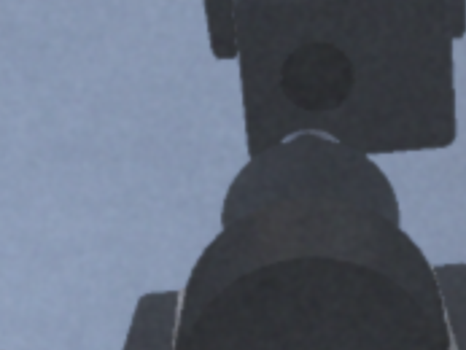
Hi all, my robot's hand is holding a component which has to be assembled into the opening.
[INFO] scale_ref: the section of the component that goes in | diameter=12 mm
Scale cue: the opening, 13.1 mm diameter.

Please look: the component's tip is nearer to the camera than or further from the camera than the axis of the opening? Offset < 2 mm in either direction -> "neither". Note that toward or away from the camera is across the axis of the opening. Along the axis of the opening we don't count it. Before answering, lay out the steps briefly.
Leading end at (310, 163), opening at (317, 78)
Gap along the axis ≈ 26.9 mm
Pushed straight in, it lands at (303, 104)
Its miss has a component of 24.1 px further from the camera
Scale that way ≈ 5.24 px/mm
Offset = 24.1 / 5.24 = 4.6 mm
Answer: further
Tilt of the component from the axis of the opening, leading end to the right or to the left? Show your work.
Leading end at (310, 163)
50 mm back along its center line: (312, 330)
If it were straight, that would be at (329, 329)
The difference has a component of 16.9 px to the left
At about 8.4 px/mm, that's 16.9 / 8.4 = 2.0 mm
Its back end leans asin(2.0 / 50) = 2° that way, so its leading end points to the right
Answer: right
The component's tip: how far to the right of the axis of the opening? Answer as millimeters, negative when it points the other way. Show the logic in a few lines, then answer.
Leading end at (310, 163), opening at (317, 78)
Gap along the axis ≈ 26.9 mm
Pushed straight in, it lands at (303, 104)
Its miss has a component of 17.5 px to the left
Scale that way ≈ 5.57 px/mm
Offset = 17.5 / 5.57 = 3.1 mm
Answer: -3.1
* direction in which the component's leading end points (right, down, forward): [-0.02, -0.28, 0.96]
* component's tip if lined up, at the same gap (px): (326, 133)
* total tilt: 2°
